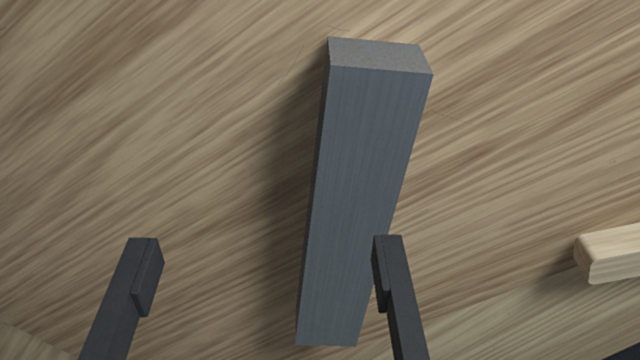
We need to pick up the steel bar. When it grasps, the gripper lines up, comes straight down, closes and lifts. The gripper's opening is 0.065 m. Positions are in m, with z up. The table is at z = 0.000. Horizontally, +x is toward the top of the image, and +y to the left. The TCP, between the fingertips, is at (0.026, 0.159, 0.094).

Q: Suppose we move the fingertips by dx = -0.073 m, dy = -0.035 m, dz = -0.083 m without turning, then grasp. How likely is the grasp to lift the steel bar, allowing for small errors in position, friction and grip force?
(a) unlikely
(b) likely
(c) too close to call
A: c
